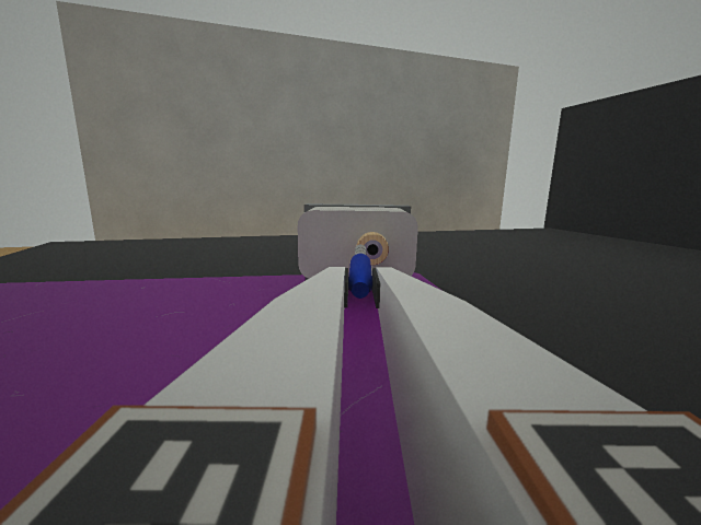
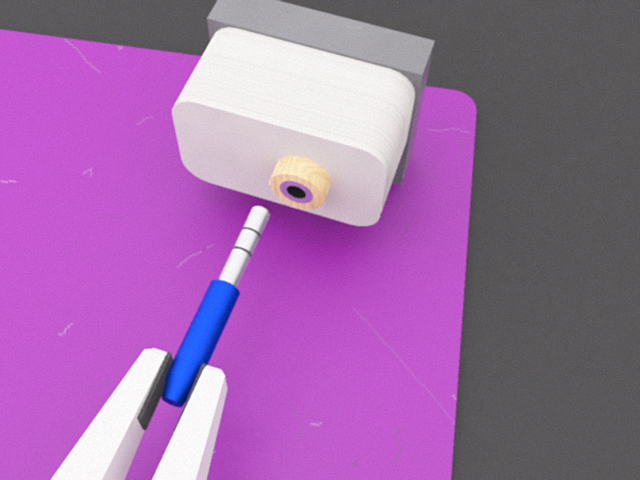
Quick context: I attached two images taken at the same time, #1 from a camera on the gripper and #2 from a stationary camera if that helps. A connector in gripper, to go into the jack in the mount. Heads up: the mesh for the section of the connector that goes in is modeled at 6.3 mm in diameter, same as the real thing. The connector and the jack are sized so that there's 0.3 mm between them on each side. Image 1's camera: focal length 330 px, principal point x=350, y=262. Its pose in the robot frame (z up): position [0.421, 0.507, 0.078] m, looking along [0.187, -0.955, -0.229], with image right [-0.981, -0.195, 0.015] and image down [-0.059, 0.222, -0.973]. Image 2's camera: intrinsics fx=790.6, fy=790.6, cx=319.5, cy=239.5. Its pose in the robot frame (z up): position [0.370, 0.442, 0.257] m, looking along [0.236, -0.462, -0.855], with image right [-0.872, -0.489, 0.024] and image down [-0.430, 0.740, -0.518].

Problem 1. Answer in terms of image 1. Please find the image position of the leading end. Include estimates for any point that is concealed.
x=360, y=249

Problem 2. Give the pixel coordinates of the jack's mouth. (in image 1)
x=372, y=249

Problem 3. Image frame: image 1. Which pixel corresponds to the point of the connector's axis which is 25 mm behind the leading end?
x=360, y=260

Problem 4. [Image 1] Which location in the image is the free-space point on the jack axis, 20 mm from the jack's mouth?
x=374, y=256

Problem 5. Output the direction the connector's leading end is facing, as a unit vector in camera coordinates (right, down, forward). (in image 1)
[0.03, -0.26, 0.97]

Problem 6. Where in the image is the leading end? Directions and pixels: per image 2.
x=261, y=210

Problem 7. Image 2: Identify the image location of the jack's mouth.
x=296, y=192

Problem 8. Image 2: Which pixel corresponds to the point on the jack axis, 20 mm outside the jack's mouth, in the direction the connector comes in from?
x=275, y=240

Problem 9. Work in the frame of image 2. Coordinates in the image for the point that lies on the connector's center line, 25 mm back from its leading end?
x=231, y=274

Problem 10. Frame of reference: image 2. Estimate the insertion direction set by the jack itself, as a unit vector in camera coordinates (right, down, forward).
[0.32, -0.81, 0.50]

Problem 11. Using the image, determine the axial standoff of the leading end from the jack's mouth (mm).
11.9

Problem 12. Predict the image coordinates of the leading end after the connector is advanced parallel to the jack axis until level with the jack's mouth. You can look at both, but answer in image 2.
x=274, y=181

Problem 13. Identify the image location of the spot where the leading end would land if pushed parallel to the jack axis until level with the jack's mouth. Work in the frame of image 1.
x=360, y=245

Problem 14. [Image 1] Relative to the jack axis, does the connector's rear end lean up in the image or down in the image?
Down

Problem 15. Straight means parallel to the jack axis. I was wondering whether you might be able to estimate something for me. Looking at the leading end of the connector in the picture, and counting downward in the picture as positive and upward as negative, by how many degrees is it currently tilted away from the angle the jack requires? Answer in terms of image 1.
-1.6°

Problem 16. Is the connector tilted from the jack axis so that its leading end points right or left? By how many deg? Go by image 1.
1.2 degrees right

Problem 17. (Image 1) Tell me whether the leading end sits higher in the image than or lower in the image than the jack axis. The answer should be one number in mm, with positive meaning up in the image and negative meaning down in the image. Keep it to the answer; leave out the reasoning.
2.4

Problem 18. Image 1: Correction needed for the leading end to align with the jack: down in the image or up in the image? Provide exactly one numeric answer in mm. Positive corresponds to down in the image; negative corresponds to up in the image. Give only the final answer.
2.4

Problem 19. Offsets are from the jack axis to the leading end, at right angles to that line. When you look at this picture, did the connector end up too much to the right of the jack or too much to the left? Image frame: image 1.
left

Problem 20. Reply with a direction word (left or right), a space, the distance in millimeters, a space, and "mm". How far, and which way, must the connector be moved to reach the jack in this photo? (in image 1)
right 7.6 mm

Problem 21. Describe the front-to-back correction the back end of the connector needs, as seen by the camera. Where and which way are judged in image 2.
Leaning toward the camera

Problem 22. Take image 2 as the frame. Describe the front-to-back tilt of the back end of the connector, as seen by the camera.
Leaning away from the camera
